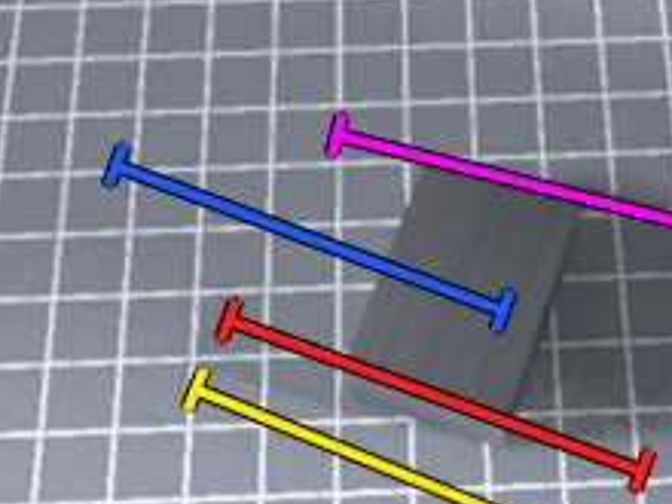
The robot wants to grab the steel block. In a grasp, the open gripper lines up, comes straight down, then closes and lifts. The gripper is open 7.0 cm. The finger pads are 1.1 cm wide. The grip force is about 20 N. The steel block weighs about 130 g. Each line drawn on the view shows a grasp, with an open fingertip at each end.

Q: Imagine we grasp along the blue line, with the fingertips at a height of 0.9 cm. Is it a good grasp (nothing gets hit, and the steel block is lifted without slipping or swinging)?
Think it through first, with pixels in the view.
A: Open fingertips: (116, 165) and (502, 310)
Way in: a finger hits the steel block at (524, 268).
Answer: No
